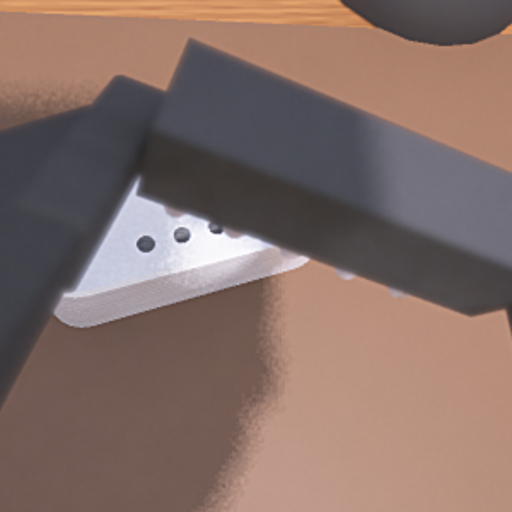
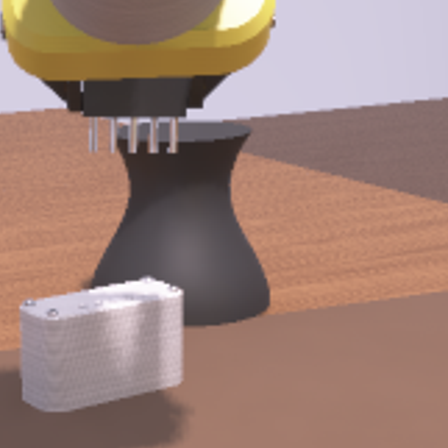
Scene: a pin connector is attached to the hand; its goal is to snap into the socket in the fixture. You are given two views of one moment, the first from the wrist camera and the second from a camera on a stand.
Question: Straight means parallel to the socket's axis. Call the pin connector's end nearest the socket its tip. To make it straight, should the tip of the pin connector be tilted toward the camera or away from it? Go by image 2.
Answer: The tip should be tilted 2.6° toward the camera.
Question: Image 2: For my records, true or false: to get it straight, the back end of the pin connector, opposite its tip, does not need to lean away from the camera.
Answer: False
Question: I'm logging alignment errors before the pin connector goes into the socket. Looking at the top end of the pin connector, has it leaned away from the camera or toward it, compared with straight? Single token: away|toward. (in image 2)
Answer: toward
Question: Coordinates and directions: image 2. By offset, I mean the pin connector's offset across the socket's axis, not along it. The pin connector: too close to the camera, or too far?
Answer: Too close
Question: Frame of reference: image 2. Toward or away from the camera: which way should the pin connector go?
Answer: Away from the camera
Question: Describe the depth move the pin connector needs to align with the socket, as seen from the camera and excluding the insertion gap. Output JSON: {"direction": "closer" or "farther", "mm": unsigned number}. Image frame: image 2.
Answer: {"direction": "farther", "mm": 21}
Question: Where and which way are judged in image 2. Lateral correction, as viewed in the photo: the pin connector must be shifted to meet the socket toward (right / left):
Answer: Left
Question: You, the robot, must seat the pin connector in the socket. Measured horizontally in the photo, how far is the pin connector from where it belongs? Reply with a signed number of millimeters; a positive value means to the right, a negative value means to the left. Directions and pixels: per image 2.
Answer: +8 mm
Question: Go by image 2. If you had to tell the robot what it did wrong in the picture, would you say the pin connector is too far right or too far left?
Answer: I'd say it's too far right.
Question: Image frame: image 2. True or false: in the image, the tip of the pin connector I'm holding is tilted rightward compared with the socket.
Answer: False
